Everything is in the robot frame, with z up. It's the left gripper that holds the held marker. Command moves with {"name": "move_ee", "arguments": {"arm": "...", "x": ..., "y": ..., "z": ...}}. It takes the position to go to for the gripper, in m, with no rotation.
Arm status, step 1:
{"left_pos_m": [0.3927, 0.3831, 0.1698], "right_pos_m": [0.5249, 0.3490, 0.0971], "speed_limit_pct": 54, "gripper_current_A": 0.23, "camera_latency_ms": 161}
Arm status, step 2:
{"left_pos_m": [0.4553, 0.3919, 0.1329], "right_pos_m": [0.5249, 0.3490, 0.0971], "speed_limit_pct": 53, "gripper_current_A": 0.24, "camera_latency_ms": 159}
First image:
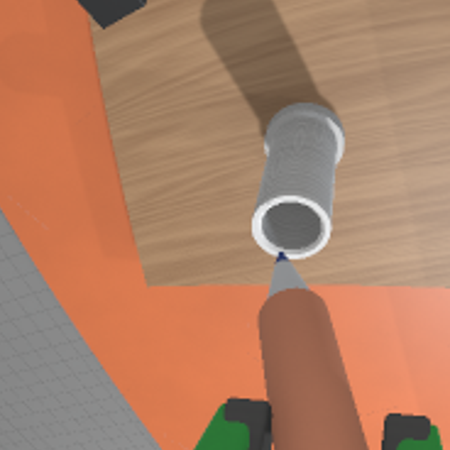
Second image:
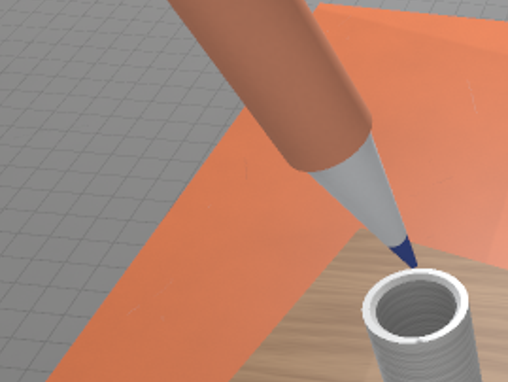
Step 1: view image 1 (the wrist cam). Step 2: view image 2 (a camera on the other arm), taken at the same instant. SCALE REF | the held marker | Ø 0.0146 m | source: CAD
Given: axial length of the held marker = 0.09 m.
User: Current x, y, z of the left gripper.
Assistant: [0.4553, 0.3919, 0.1329]

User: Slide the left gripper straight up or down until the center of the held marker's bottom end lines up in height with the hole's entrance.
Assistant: {"name": "move_ee", "arguments": {"arm": "left", "x": 0.4553, "y": 0.3919, "z": 0.1228}}
